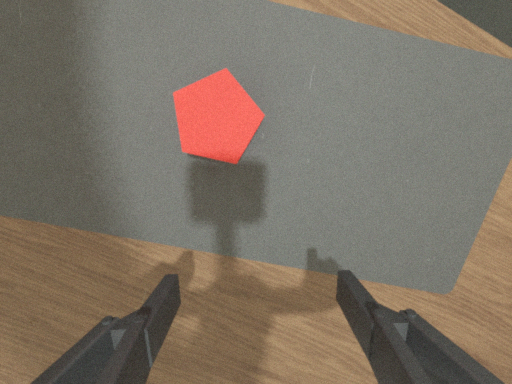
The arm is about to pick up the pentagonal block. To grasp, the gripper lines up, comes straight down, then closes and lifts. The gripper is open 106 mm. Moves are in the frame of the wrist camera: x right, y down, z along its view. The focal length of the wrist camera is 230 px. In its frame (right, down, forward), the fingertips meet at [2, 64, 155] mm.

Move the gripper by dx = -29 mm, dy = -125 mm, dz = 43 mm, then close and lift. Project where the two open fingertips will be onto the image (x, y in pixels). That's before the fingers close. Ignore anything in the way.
[162, 122] and [285, 120]

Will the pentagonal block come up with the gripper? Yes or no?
Yes
